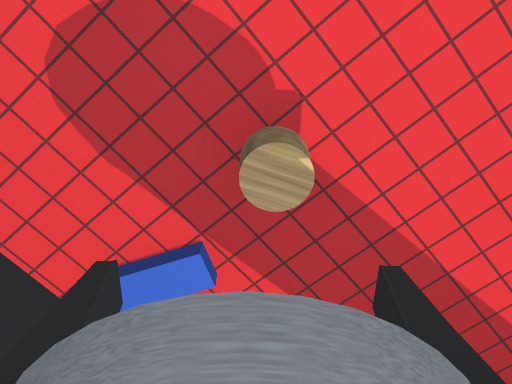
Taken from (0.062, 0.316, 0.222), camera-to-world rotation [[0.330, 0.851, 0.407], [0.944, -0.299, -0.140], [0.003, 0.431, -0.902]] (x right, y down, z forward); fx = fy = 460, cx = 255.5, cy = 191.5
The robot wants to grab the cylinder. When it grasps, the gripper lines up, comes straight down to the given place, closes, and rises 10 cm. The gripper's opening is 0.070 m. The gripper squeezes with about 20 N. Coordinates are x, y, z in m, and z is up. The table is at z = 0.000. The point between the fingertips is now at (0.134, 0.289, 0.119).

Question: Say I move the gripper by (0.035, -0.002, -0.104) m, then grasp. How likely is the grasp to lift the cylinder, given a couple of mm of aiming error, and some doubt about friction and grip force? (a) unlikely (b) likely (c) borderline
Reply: a

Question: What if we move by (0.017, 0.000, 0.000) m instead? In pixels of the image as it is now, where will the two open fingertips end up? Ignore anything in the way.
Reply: (147, 327) and (388, 331)

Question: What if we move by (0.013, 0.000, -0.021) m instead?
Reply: (155, 273) and (369, 276)
